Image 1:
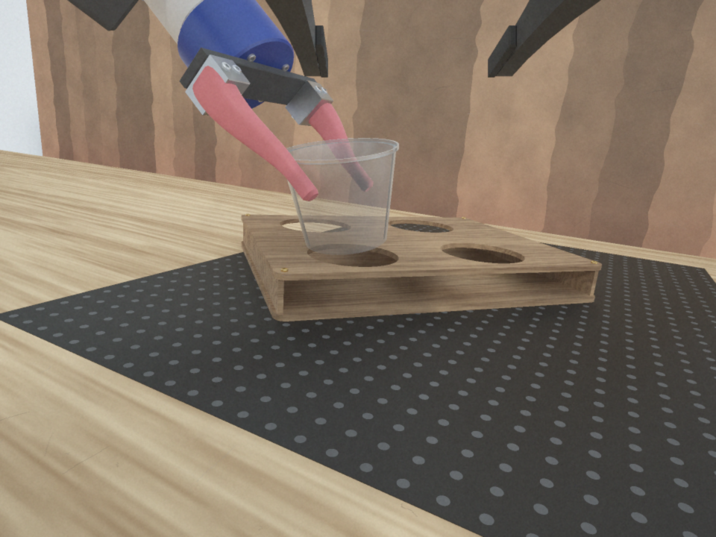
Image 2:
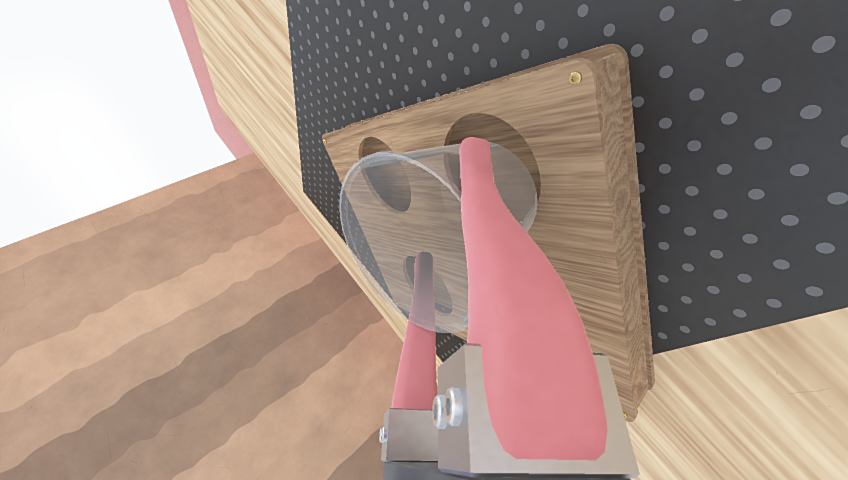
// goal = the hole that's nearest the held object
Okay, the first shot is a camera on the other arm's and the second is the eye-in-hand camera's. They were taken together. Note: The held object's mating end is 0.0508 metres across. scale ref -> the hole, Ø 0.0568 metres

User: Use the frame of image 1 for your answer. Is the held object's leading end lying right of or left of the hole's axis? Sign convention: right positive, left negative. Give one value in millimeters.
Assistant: -4.8
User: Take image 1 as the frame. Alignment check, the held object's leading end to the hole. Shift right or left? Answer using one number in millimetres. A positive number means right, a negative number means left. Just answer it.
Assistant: +4.8
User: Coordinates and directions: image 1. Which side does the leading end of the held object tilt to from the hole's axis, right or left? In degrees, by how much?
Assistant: 8.2 degrees right
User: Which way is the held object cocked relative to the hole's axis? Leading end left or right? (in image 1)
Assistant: Right
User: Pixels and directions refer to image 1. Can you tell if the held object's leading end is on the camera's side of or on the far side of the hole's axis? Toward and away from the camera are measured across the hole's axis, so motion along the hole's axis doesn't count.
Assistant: Far side
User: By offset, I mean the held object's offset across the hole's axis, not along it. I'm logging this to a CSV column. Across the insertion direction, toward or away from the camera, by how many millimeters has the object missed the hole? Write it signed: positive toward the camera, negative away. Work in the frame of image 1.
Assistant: -6.7
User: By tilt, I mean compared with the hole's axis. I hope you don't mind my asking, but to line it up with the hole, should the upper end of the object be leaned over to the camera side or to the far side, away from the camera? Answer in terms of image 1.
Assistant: Far side
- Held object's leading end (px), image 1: [346, 239]
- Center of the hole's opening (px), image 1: [353, 254]
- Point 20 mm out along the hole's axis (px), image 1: [355, 222]
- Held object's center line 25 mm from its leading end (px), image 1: [343, 200]
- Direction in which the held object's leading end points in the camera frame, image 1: [0.07, 0.91, 0.40]
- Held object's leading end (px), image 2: [484, 195]
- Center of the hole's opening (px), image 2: [486, 173]
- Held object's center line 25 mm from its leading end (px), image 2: [454, 216]
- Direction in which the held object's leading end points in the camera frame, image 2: [0.62, -0.42, 0.66]
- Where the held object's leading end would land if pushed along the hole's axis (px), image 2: [494, 189]
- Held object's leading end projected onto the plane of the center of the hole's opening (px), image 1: [345, 251]
